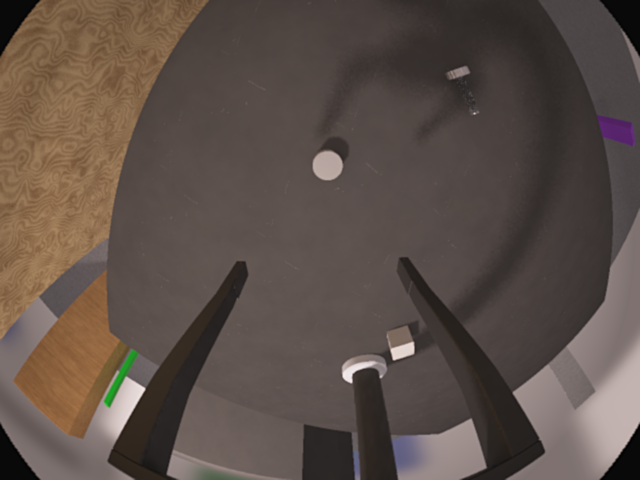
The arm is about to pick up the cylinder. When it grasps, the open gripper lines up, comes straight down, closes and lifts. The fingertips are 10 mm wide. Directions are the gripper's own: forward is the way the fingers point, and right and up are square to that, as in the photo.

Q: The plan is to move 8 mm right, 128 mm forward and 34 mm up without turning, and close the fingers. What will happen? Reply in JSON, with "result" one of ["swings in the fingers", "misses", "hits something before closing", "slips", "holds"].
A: {"result": "holds"}

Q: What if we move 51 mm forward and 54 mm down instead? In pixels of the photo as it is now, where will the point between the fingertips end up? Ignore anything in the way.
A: (322, 285)

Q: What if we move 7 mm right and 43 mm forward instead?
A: (330, 234)
